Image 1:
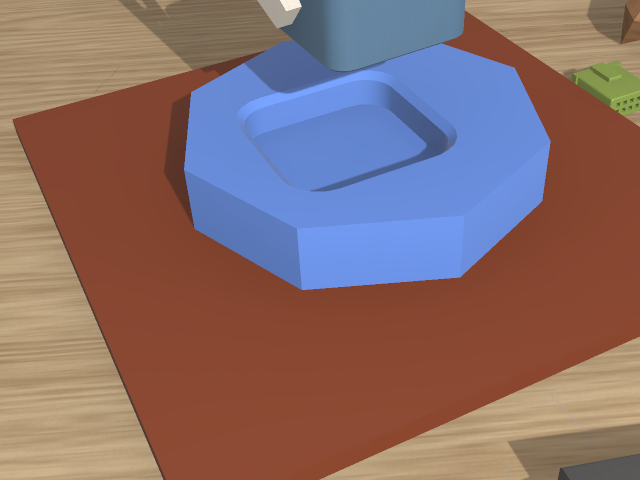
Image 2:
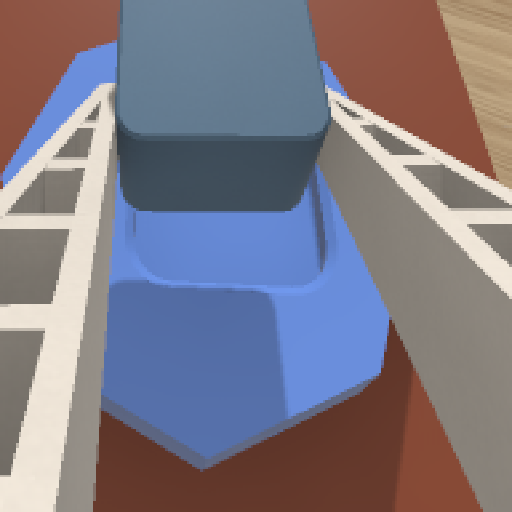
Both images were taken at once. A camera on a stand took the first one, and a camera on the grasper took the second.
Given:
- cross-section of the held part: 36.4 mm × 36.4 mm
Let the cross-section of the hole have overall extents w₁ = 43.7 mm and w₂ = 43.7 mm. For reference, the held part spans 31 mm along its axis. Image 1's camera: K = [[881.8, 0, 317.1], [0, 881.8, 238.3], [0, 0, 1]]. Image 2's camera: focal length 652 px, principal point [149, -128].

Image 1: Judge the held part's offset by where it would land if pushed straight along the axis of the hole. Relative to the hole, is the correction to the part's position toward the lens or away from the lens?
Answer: Toward the lens

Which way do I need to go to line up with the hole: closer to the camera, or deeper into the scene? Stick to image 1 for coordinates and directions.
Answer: Closer to the camera.

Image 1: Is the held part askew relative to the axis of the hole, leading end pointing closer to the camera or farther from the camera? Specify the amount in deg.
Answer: 0 deg
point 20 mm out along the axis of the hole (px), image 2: [235, 139]
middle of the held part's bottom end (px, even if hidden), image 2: [207, 122]

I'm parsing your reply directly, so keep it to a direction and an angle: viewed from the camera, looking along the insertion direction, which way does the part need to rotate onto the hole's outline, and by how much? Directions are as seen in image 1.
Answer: clockwise 2°

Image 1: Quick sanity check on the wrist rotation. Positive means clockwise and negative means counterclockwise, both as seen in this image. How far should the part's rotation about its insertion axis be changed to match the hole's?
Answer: 2°
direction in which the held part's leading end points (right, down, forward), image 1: [0.05, 0.77, 0.64]
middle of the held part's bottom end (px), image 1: [364, 25]
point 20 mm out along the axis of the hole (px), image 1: [341, 54]
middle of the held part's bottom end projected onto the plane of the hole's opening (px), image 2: [201, 175]
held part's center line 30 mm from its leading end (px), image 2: [217, 43]
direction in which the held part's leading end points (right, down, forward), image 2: [0.00, 0.74, 0.67]
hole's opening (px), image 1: [343, 125]
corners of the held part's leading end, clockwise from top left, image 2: [128, 50], [278, 51], [303, 209], [122, 208]
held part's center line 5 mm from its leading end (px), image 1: [364, 6]
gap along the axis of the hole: 26 mm
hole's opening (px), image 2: [228, 178]
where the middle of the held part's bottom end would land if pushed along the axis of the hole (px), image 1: [366, 119]

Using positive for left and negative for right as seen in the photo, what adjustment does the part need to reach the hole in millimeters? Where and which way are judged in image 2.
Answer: -6 mm

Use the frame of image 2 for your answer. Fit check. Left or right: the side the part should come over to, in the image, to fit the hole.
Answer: Right
